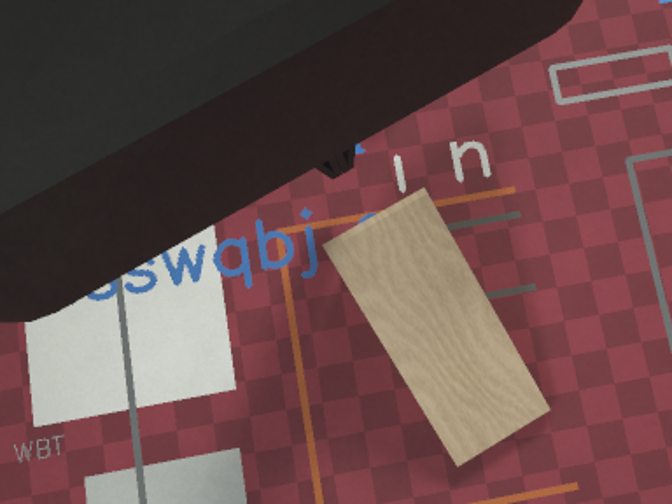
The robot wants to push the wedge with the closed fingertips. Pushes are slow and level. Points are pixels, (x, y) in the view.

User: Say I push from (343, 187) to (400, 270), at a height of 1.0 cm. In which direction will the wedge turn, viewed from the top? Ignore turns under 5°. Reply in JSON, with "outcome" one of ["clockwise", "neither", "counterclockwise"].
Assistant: {"outcome": "neither"}
